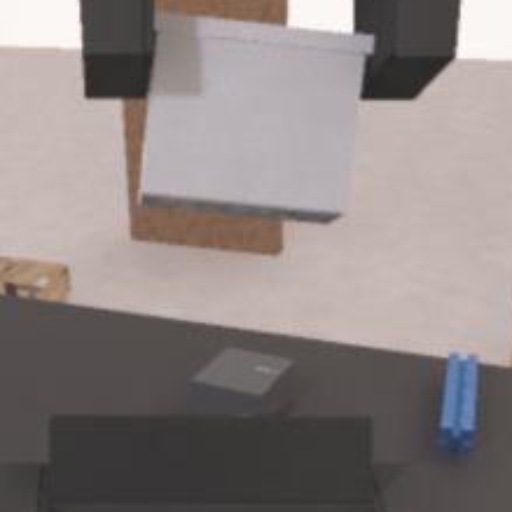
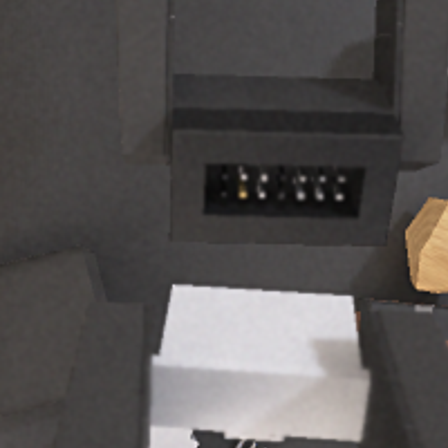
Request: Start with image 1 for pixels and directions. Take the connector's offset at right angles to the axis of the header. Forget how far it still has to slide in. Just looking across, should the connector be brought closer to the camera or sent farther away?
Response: closer
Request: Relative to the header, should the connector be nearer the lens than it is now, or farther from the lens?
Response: Nearer
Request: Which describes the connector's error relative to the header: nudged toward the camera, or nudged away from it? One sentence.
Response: It's nudged away from the camera.
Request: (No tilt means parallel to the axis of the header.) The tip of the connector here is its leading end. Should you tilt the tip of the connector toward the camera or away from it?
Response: toward
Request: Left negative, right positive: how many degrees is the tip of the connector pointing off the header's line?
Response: -5.6°
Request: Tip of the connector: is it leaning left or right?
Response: Left.
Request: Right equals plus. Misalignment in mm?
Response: 4 mm
